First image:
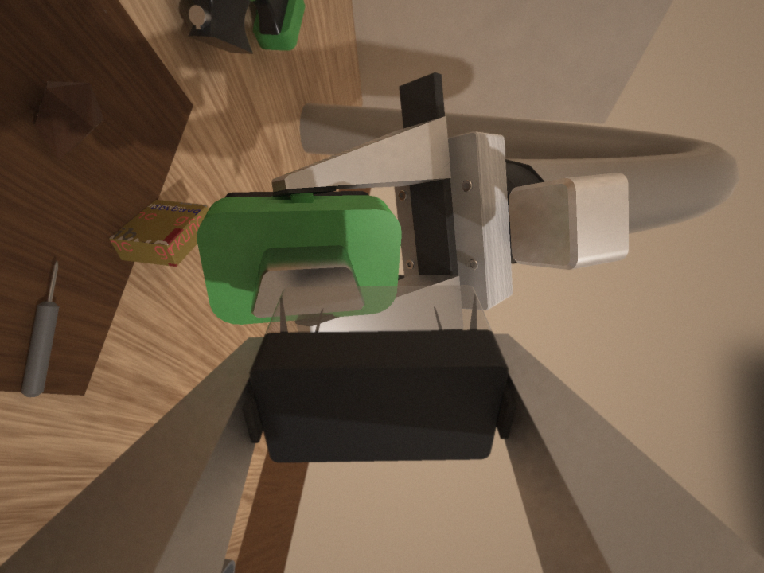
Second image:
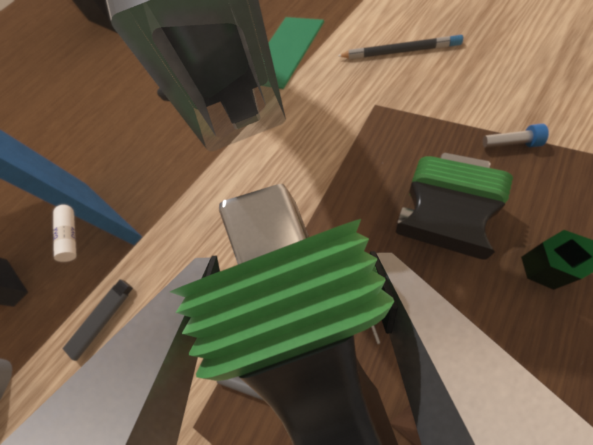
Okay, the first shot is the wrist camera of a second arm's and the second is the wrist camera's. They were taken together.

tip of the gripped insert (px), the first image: [309, 292]
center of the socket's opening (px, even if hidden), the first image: [378, 331]
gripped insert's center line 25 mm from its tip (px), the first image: [305, 254]
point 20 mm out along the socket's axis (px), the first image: [378, 285]
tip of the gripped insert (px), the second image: [263, 201]
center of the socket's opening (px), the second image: [223, 85]
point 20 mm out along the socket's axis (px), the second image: [251, 161]
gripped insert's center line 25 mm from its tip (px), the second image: [297, 294]
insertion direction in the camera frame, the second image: [-0.35, -0.89, 0.30]
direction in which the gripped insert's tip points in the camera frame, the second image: [-0.35, -0.93, 0.11]
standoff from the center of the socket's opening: 20.6 mm
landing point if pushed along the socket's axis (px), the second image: [239, 137]
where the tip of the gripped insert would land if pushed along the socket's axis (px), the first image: [295, 340]
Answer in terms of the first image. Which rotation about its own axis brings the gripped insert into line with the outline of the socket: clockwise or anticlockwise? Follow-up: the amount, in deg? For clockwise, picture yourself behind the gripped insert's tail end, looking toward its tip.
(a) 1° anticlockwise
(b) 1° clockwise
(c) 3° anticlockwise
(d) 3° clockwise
d
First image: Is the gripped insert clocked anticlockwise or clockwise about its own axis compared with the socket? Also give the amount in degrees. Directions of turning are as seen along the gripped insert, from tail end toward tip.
3° anticlockwise
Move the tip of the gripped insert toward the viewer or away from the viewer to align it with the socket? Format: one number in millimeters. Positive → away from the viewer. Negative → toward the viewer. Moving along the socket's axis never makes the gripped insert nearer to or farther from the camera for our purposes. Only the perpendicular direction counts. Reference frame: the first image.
-5.4
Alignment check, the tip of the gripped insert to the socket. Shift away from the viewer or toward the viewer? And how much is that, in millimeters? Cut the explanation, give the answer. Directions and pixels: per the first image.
5.4 mm toward
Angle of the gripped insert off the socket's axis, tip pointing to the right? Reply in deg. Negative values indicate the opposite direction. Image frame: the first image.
11
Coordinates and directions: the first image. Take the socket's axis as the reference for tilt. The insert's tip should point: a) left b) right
a
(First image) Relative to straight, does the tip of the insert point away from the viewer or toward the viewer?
toward
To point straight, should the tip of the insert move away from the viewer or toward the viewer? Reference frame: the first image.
away
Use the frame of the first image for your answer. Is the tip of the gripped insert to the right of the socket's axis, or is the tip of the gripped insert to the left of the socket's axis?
left
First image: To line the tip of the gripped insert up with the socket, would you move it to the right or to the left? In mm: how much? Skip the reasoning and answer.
18.1 mm right
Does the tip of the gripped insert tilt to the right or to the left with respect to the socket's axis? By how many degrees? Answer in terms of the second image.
0°
